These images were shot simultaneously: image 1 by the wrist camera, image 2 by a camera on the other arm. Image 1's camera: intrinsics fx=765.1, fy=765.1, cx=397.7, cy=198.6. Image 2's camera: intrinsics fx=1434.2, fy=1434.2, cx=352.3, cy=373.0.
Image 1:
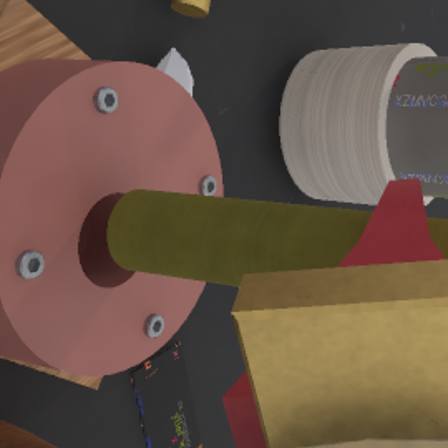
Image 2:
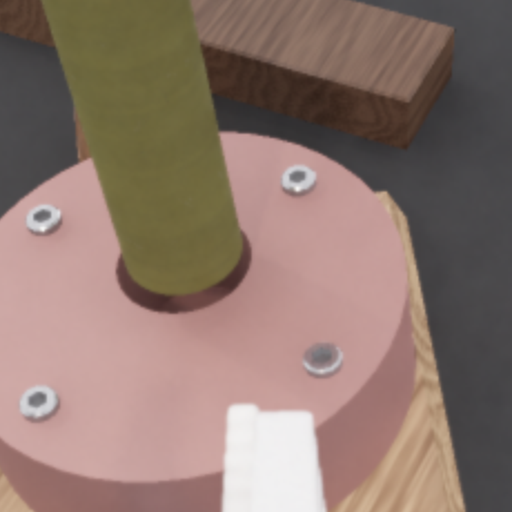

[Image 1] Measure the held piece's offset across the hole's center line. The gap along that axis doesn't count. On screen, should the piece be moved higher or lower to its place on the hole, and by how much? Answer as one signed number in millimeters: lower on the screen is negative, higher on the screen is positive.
-3 mm
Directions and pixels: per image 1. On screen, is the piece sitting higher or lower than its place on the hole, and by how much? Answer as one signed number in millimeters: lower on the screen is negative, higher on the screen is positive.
+3 mm
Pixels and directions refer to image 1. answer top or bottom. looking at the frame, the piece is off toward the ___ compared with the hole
top
